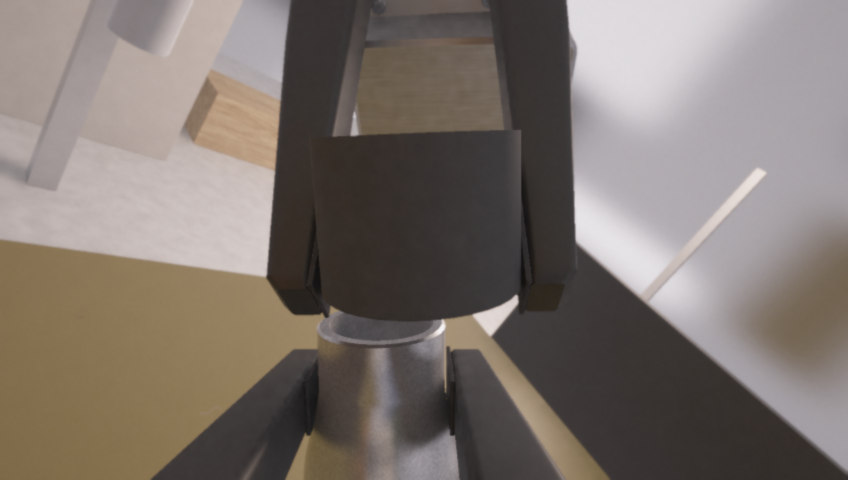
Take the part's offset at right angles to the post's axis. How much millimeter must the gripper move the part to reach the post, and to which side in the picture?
6.1 mm to the left

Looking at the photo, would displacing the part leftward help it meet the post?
Yes

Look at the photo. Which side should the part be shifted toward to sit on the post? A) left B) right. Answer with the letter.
A

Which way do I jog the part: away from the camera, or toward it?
away

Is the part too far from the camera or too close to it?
Too close to the camera, by 13.5 mm.

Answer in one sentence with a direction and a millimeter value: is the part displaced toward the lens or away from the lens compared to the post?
It is displaced 13.5 mm toward the lens.

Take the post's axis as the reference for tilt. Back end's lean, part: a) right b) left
b

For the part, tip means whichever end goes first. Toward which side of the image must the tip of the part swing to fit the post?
Left

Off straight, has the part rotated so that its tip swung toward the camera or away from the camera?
Away from the camera

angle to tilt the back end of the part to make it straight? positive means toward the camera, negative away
-2.1°
